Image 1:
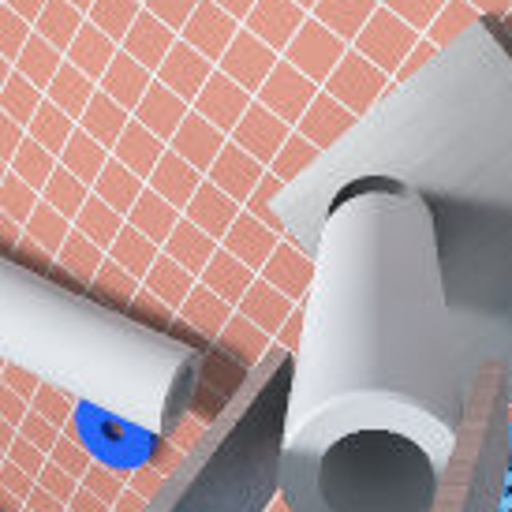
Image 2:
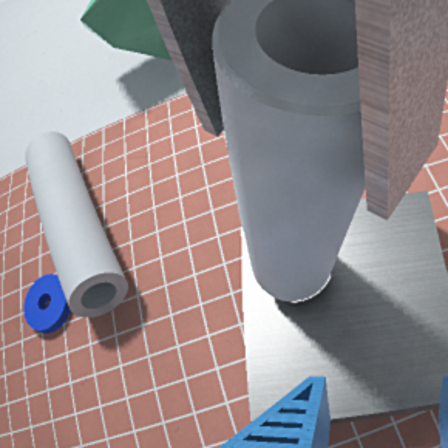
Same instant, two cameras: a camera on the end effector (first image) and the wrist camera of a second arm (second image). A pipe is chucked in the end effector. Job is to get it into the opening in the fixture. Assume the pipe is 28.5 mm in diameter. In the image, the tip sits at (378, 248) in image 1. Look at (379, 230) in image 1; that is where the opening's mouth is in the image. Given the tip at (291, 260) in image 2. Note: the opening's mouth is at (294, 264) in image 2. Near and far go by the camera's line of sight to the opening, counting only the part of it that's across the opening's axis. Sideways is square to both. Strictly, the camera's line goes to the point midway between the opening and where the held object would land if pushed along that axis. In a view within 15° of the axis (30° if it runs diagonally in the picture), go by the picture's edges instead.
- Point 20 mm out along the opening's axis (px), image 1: (358, 256)
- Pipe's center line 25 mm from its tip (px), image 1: (377, 284)
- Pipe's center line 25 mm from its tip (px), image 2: (293, 235)
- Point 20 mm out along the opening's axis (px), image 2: (284, 239)
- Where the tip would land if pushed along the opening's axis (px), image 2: (295, 271)
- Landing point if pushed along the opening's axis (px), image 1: (387, 237)

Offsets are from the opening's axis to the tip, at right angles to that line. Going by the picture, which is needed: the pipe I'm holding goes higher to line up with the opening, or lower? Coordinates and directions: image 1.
higher

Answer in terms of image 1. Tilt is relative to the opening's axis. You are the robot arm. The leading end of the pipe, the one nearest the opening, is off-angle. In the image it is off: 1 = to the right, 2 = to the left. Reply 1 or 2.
2

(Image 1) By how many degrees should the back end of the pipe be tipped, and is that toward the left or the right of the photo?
14.3°, toward the left.

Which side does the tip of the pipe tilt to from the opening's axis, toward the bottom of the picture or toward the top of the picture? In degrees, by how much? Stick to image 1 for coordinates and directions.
0.1 deg up

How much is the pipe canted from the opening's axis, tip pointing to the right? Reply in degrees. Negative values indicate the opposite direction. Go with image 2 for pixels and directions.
-7.9

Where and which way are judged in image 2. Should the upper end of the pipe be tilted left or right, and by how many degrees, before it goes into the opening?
Left, 7.9 degrees
